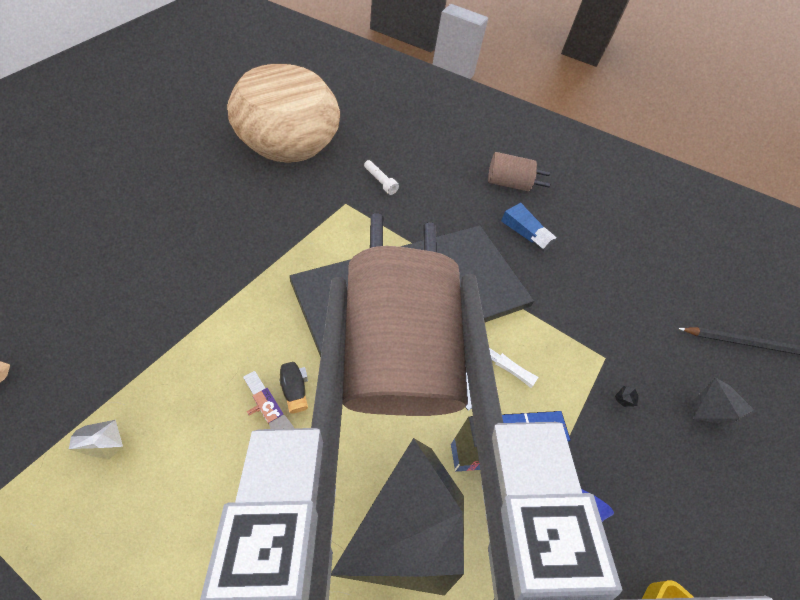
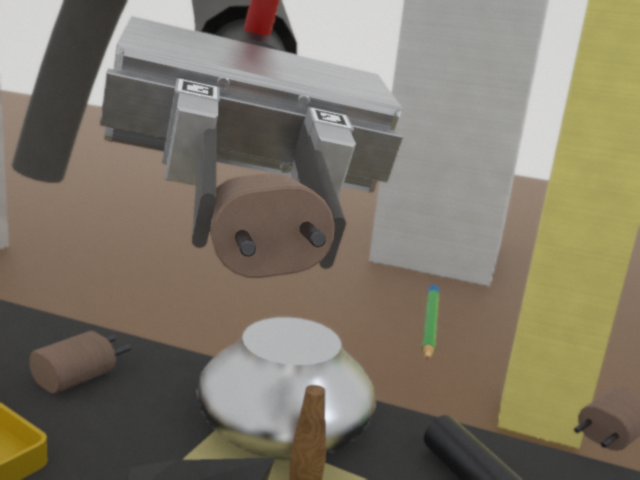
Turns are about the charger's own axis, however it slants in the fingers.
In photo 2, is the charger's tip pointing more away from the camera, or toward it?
toward

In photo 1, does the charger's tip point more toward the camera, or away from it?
away

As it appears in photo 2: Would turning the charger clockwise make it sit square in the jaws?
yes
